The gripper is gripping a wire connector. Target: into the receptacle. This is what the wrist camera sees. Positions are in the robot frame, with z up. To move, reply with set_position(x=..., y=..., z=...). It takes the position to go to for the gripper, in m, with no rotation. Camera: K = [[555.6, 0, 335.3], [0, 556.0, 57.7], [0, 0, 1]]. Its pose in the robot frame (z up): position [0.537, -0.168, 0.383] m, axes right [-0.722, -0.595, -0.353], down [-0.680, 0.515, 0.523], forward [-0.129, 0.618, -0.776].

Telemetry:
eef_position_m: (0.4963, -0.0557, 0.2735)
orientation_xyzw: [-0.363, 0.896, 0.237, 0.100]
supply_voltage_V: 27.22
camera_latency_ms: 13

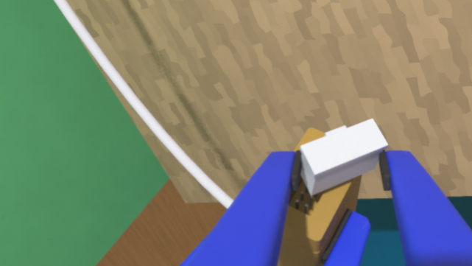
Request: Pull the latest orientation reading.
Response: [-0.363, 0.896, 0.237, 0.100]
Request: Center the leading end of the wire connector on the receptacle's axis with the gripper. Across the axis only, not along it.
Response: set_position(x=0.5006, y=-0.0521, z=0.2774)
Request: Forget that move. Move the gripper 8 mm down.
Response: set_position(x=0.4963, y=-0.0557, z=0.2655)
